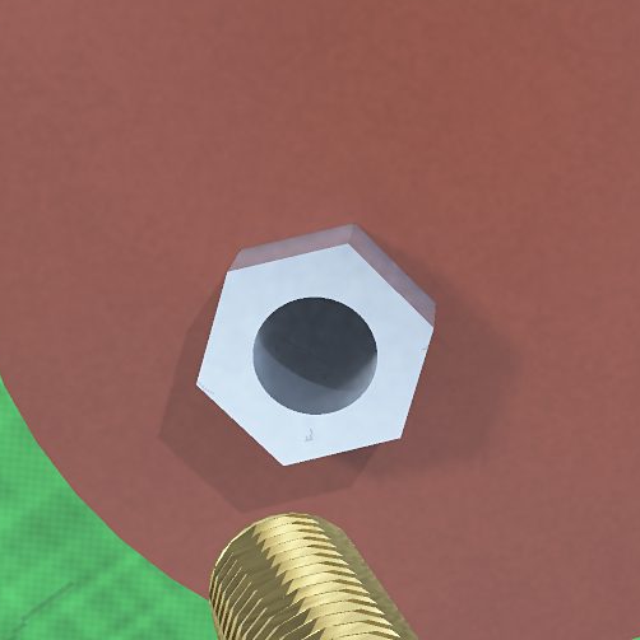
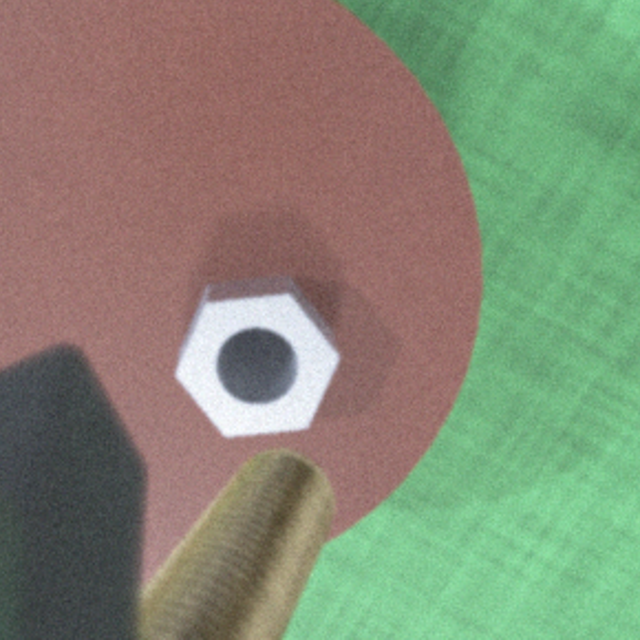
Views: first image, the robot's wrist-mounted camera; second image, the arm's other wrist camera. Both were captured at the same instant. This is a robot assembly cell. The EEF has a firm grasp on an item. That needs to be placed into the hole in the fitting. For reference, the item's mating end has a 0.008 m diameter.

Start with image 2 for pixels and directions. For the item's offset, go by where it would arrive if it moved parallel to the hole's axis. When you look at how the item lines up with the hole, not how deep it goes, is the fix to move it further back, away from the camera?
Yes
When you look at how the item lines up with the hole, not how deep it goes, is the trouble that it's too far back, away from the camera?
No
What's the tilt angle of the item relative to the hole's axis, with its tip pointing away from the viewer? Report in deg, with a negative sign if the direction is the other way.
13
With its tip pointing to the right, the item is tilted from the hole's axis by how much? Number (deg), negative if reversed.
13
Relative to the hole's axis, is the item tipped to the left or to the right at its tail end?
left
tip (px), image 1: (284, 584)
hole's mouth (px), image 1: (315, 356)
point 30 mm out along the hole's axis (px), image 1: (253, 548)
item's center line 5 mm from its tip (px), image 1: (301, 618)
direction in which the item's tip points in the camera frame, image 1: [-0.36, -0.07, 0.93]
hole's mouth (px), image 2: (256, 366)
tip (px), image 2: (284, 499)
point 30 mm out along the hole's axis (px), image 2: (258, 537)
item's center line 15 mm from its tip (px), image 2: (235, 580)
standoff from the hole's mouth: 29 mm
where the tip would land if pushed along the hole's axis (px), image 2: (276, 345)
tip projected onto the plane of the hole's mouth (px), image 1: (335, 393)
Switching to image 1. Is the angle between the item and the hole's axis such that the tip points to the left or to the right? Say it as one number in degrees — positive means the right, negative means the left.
-13
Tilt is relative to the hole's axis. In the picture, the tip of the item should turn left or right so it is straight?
right
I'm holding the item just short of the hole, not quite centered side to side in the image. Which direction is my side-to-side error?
Rightward.
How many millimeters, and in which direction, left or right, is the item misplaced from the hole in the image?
2 mm, right
